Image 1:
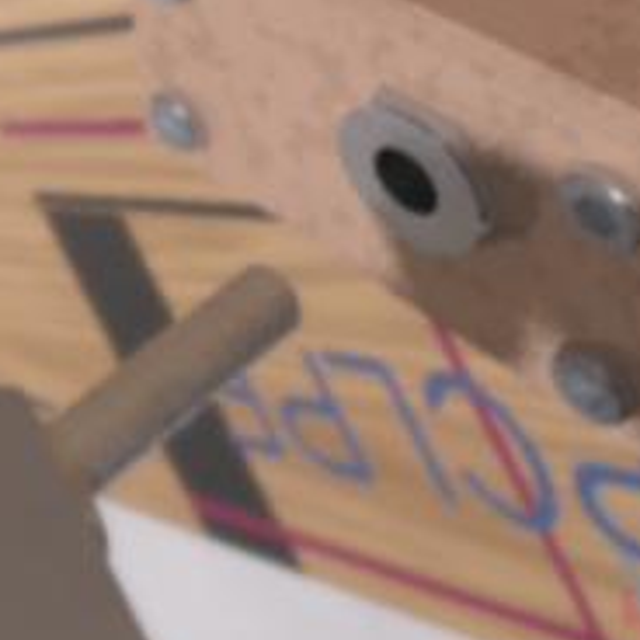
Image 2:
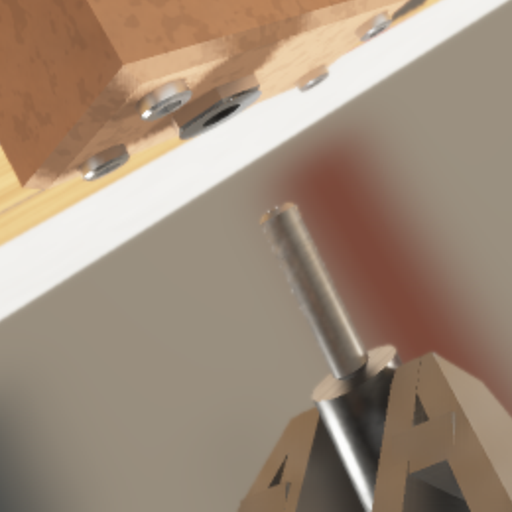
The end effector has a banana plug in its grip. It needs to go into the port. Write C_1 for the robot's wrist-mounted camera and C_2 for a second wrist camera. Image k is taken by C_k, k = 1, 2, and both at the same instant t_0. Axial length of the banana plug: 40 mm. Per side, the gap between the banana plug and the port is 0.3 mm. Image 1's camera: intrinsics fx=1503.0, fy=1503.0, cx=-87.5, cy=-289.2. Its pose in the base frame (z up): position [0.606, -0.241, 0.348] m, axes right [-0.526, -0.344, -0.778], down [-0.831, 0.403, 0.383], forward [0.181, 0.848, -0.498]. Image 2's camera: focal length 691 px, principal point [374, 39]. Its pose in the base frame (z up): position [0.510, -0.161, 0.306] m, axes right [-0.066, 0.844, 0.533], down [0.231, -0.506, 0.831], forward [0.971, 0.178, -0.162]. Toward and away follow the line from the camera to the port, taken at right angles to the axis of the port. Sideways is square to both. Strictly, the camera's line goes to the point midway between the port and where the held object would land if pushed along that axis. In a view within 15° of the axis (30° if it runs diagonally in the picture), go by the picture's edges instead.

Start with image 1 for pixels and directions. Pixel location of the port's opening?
[405, 180]
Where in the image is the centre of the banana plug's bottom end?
[278, 292]
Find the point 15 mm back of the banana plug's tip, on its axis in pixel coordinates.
[83, 449]
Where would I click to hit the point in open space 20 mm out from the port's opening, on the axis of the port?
[168, 388]
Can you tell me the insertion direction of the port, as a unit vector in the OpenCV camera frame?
[0.78, -0.38, 0.50]
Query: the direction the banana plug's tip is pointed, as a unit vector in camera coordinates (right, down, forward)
[0.78, -0.30, 0.56]
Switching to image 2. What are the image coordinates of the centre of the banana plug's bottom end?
[275, 208]
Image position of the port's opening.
[221, 115]
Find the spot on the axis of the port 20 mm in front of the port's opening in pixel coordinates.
[319, 282]
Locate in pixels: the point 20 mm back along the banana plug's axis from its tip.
[363, 391]
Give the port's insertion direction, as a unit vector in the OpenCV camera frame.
[-0.53, -0.83, 0.16]
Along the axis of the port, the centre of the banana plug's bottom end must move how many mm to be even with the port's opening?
11.4 mm
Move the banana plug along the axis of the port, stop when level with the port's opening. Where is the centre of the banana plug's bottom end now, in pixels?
[220, 115]
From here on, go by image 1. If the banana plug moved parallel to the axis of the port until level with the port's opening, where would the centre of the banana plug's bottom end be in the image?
[406, 180]
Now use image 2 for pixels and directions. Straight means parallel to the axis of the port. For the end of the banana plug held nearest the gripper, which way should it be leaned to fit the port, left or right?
right
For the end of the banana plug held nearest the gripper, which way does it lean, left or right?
left
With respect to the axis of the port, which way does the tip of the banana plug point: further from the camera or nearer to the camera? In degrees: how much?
nearer, 3.5°
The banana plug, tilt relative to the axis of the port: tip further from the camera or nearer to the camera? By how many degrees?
nearer, 3.5°
